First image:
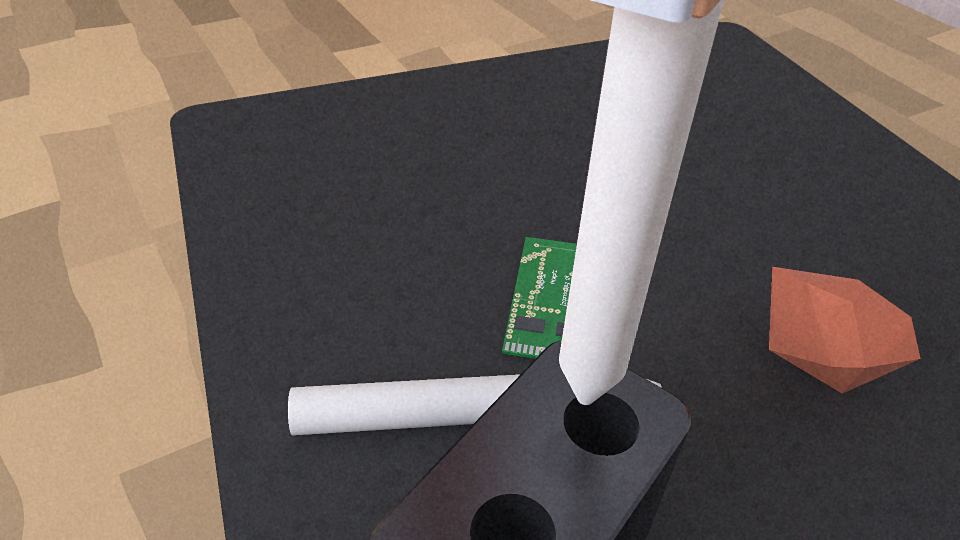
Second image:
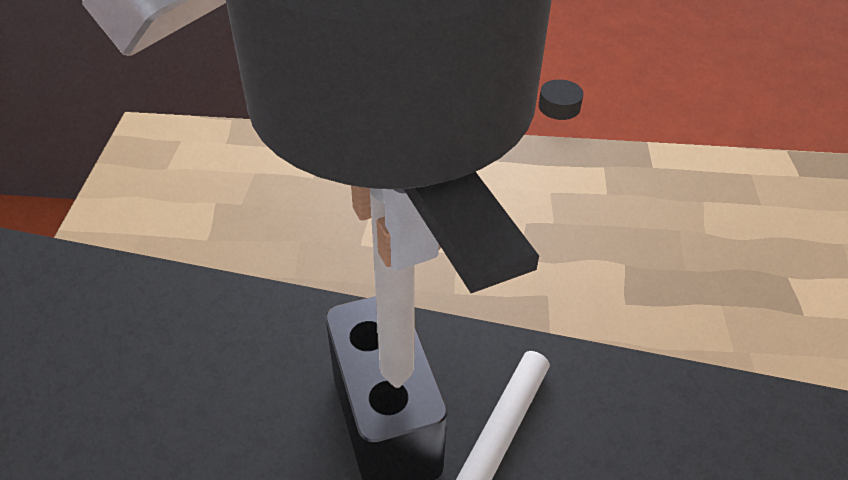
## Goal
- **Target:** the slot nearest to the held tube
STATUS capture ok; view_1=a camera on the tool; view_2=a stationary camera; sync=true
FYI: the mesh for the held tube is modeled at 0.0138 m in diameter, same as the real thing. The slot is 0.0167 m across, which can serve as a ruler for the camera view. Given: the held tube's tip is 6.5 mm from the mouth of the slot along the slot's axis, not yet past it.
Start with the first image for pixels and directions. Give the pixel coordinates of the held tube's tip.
[585, 398]
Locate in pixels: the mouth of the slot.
[601, 422]
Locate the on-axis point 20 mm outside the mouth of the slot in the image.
[615, 364]
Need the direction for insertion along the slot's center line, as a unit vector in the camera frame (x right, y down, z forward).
[-0.03, 0.72, 0.69]
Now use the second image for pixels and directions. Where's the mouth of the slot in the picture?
[388, 397]
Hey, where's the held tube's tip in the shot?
[397, 384]
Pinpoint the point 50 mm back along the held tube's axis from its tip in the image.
[395, 309]
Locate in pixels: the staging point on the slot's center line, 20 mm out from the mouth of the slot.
[387, 371]
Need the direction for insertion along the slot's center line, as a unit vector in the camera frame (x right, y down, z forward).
[-0.01, 0.68, 0.73]
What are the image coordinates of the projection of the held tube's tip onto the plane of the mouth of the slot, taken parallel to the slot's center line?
[397, 392]
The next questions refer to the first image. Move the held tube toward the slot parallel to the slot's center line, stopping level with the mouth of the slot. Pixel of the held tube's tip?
[581, 415]
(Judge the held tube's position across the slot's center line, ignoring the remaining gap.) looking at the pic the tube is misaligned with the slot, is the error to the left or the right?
to the left
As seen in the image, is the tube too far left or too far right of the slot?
Too far left
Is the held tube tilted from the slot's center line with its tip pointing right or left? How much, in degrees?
0°
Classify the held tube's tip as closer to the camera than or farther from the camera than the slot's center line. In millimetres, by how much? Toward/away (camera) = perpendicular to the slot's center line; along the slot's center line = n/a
0 mm
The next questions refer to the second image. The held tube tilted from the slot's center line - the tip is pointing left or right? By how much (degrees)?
0°
